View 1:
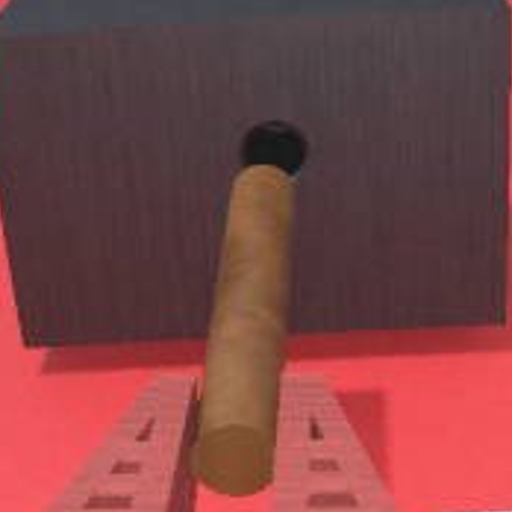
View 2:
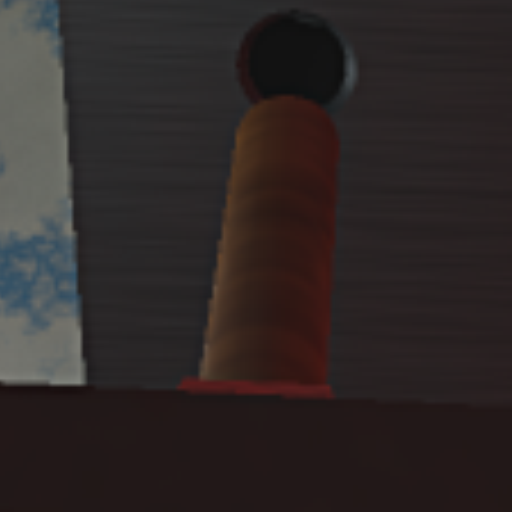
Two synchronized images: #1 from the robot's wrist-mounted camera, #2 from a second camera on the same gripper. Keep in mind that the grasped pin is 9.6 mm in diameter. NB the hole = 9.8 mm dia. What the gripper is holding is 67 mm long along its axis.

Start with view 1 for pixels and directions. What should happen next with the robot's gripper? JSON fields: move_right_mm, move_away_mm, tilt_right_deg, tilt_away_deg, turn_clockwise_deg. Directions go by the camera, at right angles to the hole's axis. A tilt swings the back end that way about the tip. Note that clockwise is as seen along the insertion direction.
{"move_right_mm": 1.3, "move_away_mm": -0.6, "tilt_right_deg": 1, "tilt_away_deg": -2, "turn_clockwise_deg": 0}
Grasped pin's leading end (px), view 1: [263, 193]
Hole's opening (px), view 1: [274, 155]
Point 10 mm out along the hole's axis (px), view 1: [273, 178]
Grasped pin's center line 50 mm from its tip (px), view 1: [244, 372]
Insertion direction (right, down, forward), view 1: [-0.03, -0.55, 0.84]
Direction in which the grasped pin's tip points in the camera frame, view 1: [-0.01, -0.58, 0.81]
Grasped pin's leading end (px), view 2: [287, 144]
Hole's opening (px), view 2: [296, 68]
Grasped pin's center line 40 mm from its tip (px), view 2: [265, 365]
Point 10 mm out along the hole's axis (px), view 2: [288, 107]
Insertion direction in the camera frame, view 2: [0.03, -0.56, 0.83]
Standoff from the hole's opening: 15.2 mm
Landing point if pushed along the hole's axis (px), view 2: [300, 81]
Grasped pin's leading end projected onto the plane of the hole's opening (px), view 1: [266, 158]
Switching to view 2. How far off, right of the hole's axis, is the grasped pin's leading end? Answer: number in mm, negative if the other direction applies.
0.7
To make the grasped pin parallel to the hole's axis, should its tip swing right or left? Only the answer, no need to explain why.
Right
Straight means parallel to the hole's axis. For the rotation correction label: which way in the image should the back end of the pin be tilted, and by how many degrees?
Left, 3°
